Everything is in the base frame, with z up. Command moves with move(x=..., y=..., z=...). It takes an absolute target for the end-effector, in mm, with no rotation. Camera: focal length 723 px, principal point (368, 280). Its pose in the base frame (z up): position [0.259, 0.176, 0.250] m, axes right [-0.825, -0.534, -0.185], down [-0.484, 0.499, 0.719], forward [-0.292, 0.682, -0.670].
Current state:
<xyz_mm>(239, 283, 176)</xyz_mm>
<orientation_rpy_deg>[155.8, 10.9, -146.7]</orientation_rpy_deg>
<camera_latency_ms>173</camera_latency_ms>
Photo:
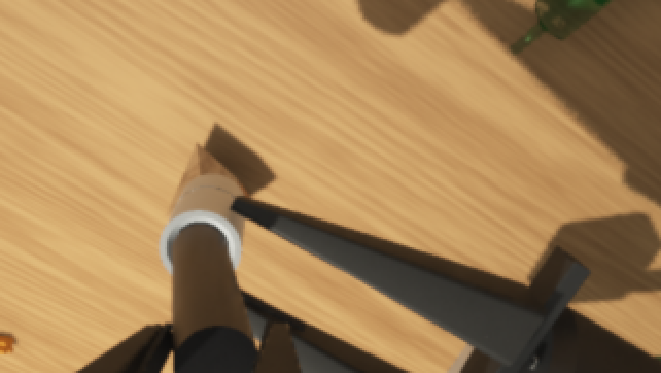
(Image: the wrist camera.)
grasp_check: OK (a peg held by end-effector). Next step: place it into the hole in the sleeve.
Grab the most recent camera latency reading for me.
173 ms
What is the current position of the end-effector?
(239, 283, 176)
